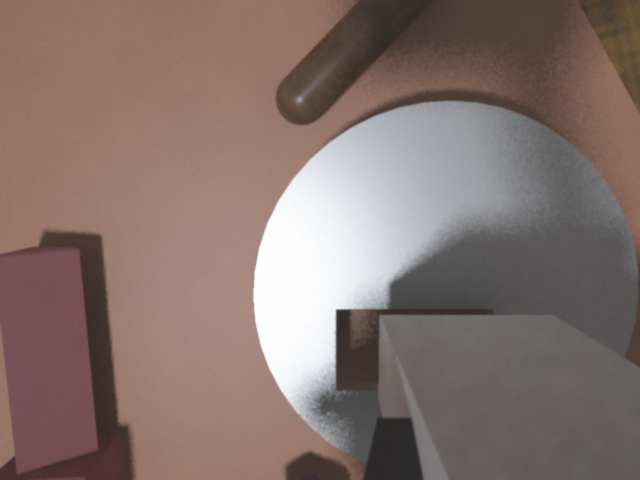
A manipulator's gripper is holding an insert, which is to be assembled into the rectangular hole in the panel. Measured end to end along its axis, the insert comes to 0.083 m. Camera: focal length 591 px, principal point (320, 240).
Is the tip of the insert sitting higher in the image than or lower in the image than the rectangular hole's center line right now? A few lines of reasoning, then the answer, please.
Tip at (465, 357), rectangular hole at (413, 349)
Gap along the axis ≈ 21.1 mm
Pushed straight in, it lands at (445, 334)
Its miss has a component of 15.5 px up in the image
Scale that way ≈ 3.62 px/mm
Offset = 15.5 / 3.62 = 4.3 mm
Answer: higher
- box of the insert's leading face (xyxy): [378, 314, 552, 400]
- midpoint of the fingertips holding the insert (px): (533, 438)
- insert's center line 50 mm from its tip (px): (546, 460)
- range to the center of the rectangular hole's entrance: 16.5 cm
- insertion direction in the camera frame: [0.00, -0.10, 0.99]
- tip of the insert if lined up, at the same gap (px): (428, 375)
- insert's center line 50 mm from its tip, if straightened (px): (546, 457)
